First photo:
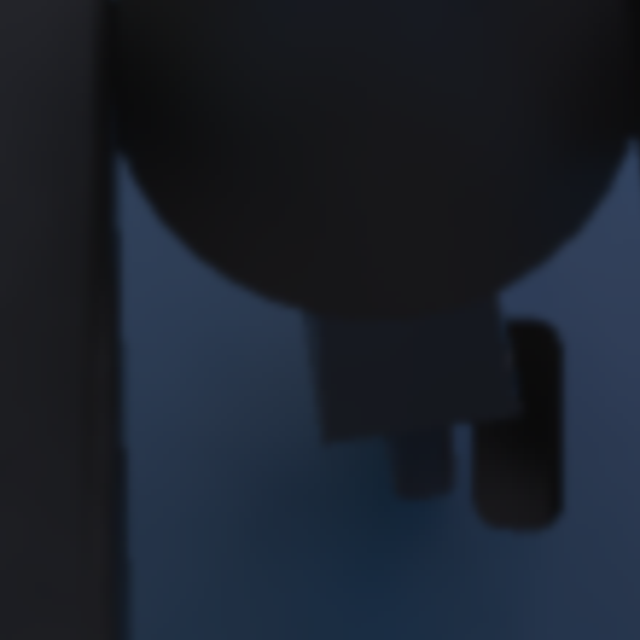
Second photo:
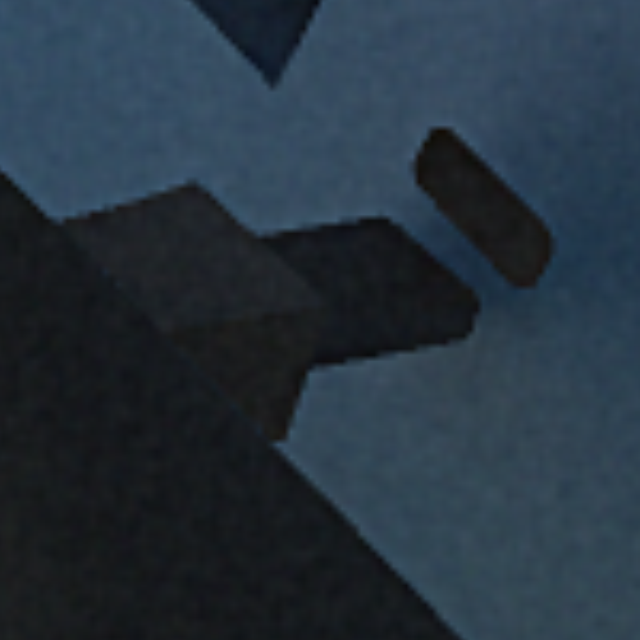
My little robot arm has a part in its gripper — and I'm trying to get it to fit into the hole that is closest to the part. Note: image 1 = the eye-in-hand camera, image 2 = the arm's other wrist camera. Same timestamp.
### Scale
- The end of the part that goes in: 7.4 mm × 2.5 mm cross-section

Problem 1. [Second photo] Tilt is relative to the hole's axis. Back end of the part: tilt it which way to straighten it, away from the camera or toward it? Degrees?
Toward the camera, 5°
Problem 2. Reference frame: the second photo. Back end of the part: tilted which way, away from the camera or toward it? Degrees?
Away from the camera, 5°
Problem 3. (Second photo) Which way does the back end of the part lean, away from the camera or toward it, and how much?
Away from the camera, 5 degrees.
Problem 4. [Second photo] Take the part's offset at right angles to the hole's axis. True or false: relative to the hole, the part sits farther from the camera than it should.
True
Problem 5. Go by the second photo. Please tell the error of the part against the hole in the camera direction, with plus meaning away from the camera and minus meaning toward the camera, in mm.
+3.1 mm
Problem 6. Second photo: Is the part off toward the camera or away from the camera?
away from the camera
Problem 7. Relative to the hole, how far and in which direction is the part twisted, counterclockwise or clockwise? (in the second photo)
It's twisted 10° counterclockwise.
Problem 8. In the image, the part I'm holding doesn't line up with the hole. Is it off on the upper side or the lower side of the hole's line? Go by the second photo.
lower
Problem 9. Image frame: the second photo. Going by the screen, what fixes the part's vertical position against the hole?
Bring it higher
